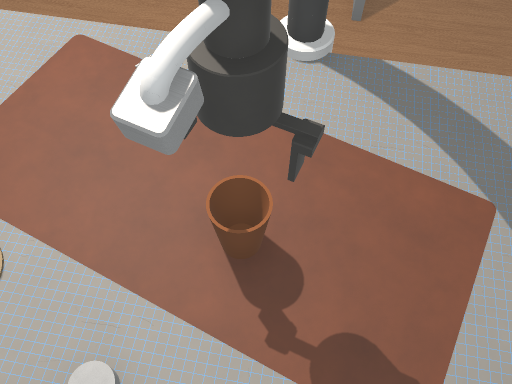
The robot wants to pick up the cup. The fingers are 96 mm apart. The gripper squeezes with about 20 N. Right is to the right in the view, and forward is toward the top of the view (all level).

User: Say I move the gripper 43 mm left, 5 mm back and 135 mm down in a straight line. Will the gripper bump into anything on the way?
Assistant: Yes
